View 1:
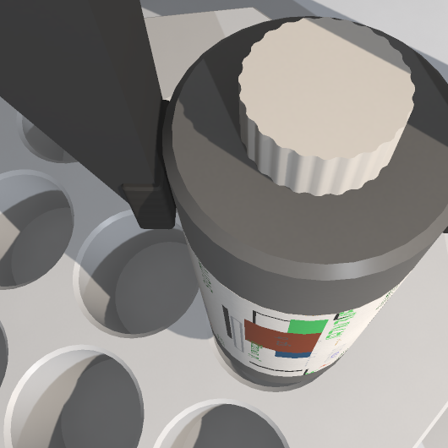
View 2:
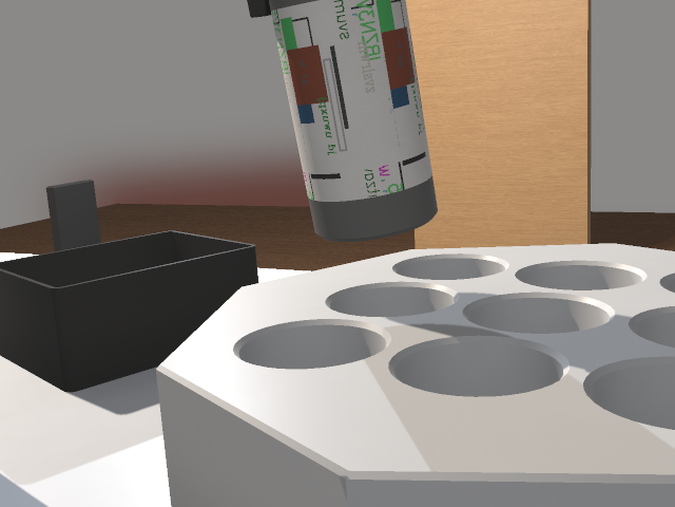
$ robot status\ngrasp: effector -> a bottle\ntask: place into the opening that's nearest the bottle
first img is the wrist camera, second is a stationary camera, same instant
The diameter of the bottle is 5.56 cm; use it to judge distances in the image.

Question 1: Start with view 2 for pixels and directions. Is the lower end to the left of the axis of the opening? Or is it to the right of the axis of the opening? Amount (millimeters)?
Left, 5.1 mm

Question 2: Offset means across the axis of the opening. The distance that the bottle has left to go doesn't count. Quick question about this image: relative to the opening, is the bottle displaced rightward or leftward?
It's displaced leftward.

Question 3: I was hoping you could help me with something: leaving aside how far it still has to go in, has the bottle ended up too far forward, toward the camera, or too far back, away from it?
back

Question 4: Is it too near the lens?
No

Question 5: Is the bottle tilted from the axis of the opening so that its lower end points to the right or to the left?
Right

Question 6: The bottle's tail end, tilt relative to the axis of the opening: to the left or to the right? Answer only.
Left

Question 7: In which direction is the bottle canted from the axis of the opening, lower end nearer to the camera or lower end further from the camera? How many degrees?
Further, 5°

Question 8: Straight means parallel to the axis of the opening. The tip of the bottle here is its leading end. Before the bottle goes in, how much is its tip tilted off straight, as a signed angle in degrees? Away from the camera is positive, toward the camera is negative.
+5°

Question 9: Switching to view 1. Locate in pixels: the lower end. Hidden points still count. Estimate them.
(283, 306)

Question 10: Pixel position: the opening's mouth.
(275, 318)

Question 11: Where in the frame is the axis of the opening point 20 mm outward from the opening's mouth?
(271, 311)

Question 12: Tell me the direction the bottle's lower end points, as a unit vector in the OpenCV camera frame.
[-0.02, 0.44, 0.90]

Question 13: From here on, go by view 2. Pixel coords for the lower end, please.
(376, 223)

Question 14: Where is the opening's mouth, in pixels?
(391, 298)

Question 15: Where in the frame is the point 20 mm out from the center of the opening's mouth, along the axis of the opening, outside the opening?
(389, 254)

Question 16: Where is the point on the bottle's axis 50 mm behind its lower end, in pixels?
(356, 112)

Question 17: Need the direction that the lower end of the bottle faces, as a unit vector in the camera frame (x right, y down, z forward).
[0.18, 0.94, 0.28]

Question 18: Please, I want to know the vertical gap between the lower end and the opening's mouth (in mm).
34.2 mm

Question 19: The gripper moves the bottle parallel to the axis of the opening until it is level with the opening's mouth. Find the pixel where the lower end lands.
(380, 297)

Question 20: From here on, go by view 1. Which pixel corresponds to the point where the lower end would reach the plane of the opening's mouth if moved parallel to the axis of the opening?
(287, 319)
